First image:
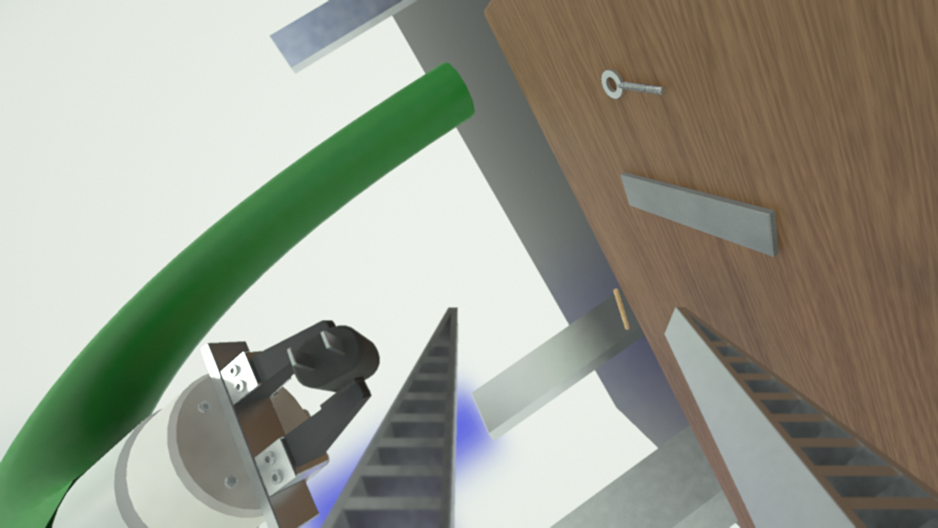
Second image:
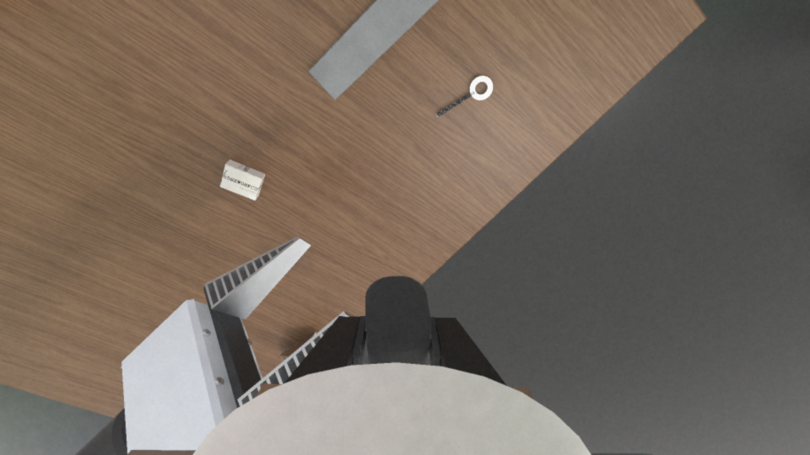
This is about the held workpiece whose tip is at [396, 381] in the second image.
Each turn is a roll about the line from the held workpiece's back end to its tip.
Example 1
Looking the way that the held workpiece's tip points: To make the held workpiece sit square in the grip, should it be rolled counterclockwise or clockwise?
clockwise

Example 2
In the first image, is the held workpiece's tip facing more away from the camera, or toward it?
toward

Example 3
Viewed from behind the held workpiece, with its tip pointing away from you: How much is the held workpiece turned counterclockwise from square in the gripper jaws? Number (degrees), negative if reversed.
5

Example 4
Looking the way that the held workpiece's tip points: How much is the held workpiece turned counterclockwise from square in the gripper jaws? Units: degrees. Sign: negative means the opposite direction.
5
